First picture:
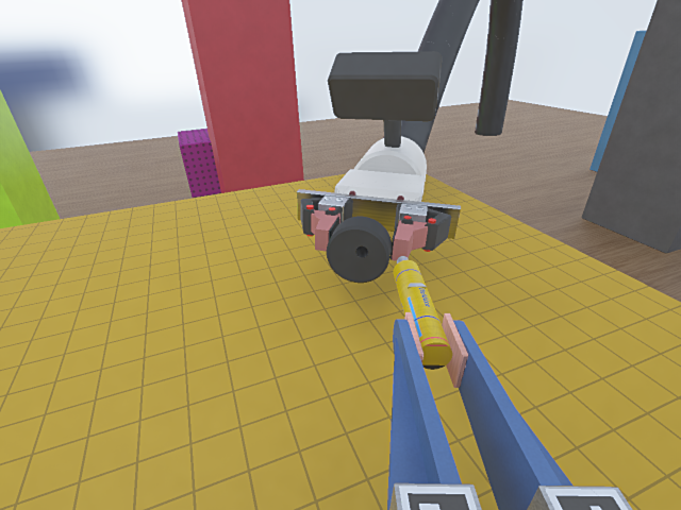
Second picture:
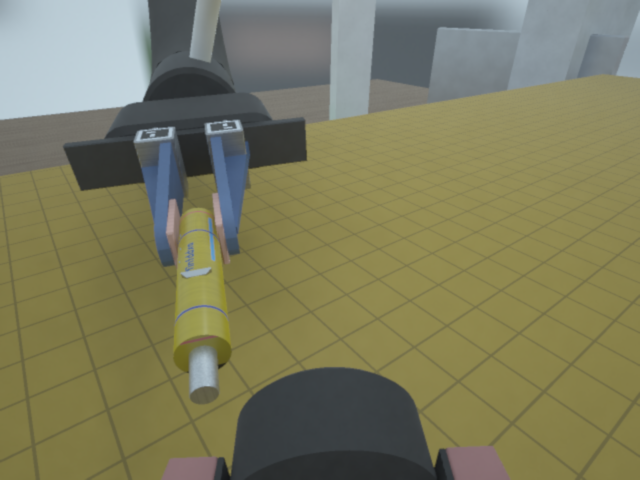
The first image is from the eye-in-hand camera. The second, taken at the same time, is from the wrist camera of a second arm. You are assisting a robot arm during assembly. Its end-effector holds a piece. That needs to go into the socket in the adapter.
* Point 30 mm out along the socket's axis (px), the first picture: (352, 278)
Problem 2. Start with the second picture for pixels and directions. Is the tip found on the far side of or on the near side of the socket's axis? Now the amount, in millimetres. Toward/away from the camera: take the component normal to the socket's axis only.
Far side, 4 mm
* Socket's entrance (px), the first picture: (362, 251)
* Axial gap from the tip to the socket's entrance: 5 mm
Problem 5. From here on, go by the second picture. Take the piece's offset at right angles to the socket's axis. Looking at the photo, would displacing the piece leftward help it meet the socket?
No
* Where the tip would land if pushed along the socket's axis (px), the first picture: (403, 256)
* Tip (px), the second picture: (204, 395)
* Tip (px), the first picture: (402, 260)
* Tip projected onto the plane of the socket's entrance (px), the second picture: (199, 418)
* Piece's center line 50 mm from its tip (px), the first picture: (421, 318)
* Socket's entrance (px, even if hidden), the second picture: (313, 410)
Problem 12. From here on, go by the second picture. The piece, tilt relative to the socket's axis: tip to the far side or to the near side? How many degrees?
Near side, 2°
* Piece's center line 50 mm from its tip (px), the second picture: (199, 259)
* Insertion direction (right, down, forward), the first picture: [0.22, -0.47, 0.86]
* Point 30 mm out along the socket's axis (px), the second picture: (308, 306)
